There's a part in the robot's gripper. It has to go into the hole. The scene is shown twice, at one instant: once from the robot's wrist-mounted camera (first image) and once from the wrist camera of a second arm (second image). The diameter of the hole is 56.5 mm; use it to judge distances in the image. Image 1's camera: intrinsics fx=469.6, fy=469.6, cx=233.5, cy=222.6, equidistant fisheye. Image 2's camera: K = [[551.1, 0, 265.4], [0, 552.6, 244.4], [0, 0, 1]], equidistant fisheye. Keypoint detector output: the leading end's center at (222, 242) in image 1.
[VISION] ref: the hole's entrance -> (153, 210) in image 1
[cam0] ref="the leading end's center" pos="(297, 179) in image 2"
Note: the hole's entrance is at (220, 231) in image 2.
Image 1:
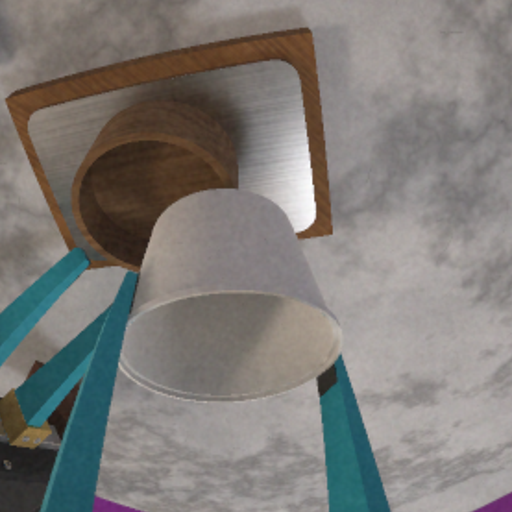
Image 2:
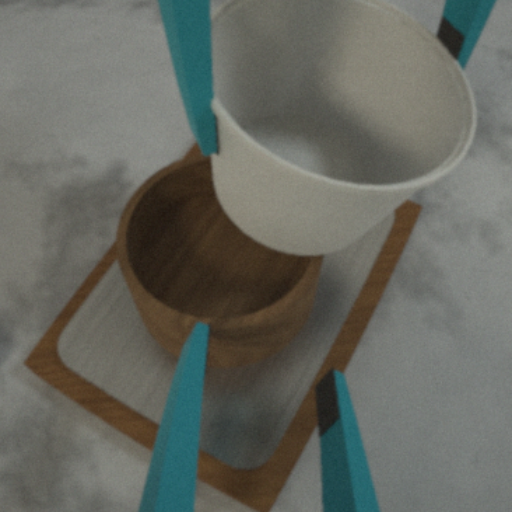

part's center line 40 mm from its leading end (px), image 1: (227, 338)
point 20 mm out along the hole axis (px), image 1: (144, 244)
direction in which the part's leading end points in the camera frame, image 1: [-0.05, -0.71, 0.71]
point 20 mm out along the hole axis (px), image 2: (216, 189)
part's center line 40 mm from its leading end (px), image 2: (336, 87)
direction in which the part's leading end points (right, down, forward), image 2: [-0.19, 0.46, 0.87]
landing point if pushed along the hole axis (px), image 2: (296, 193)
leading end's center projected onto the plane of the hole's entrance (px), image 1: (223, 230)
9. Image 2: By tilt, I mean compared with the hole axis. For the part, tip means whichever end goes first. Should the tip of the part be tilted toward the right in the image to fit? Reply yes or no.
yes
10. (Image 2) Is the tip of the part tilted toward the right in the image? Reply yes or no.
no
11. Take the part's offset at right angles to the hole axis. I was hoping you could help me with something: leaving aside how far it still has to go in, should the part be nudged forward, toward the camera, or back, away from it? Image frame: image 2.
forward
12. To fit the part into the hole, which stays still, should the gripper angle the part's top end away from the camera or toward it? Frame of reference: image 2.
Angle the top end 4.1 degrees away from the camera.
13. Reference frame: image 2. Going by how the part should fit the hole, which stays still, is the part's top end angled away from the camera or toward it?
The top end is angled 4.1 degrees toward the camera.
